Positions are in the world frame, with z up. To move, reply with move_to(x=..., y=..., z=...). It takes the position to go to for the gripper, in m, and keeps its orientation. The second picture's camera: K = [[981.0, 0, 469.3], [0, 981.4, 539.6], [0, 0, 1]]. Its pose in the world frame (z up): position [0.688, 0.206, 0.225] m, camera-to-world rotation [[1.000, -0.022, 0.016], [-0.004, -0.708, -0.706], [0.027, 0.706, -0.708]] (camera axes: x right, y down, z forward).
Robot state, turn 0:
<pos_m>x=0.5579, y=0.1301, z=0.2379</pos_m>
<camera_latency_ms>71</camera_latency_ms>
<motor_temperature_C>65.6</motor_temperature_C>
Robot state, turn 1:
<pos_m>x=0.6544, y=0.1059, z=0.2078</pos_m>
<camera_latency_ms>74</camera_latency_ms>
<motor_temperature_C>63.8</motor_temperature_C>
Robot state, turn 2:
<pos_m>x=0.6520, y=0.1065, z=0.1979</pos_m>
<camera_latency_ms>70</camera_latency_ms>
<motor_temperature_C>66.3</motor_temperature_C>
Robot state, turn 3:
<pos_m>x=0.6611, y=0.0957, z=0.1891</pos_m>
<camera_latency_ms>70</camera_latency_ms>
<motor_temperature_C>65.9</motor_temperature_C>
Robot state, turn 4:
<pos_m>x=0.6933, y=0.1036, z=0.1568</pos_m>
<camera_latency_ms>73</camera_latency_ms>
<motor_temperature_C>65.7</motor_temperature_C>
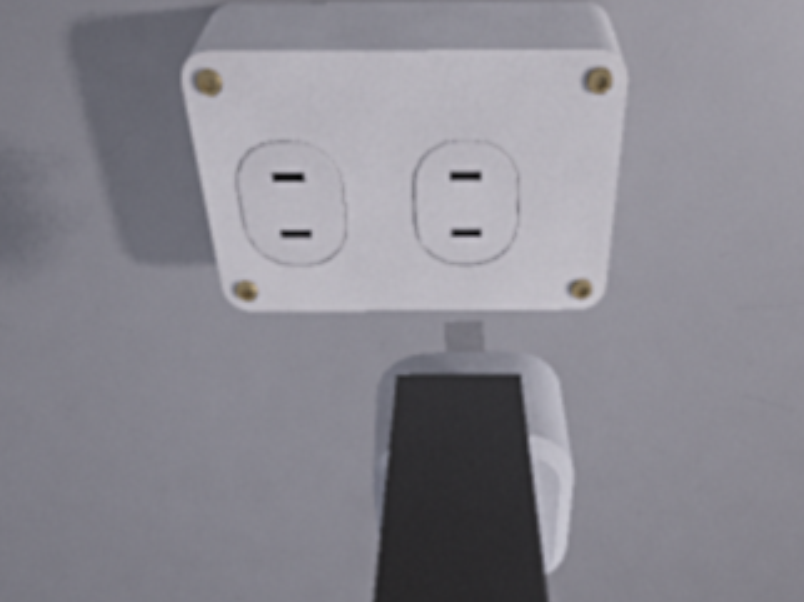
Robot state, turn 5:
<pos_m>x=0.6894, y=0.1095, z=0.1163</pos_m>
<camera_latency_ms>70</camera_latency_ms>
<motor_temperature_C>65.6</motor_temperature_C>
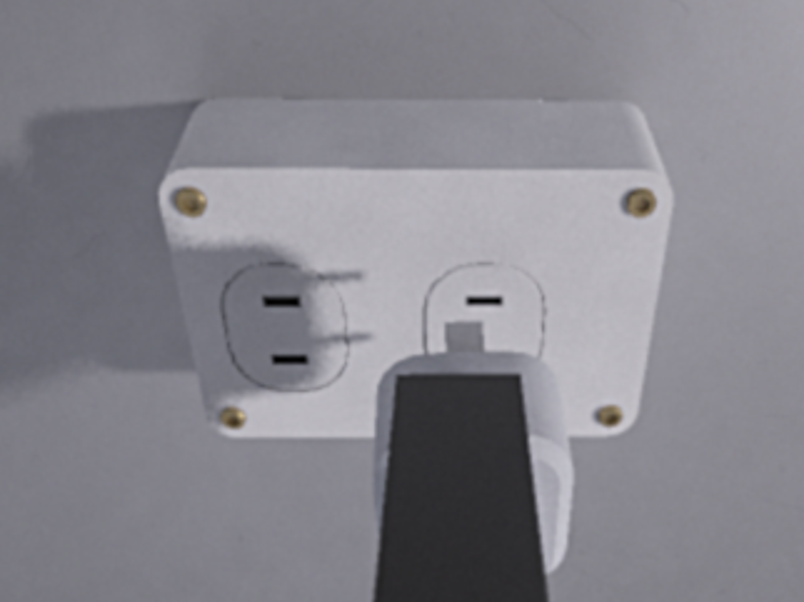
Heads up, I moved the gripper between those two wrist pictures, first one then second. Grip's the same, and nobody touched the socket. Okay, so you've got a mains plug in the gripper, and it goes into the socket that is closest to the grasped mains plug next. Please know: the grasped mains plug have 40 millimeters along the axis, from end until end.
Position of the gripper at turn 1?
x=0.6544, y=0.1059, z=0.2078
